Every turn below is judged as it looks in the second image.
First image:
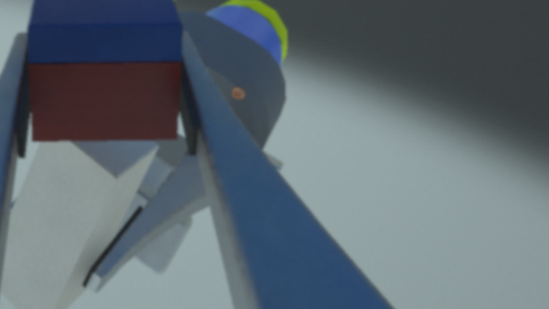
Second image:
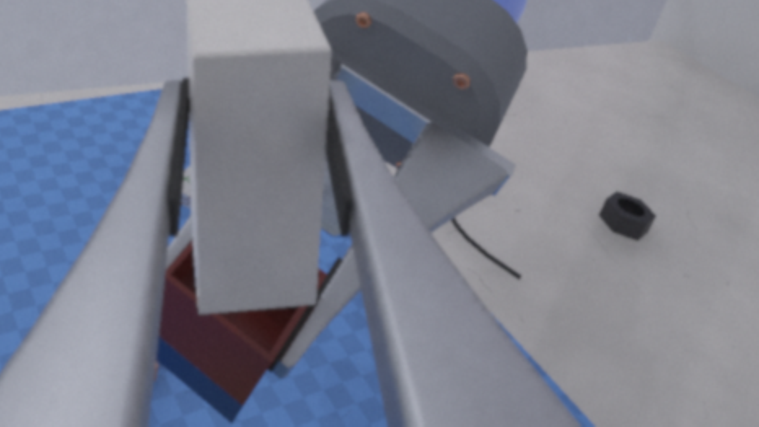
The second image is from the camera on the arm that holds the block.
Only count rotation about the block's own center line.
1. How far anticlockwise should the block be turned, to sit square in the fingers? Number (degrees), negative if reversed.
-6
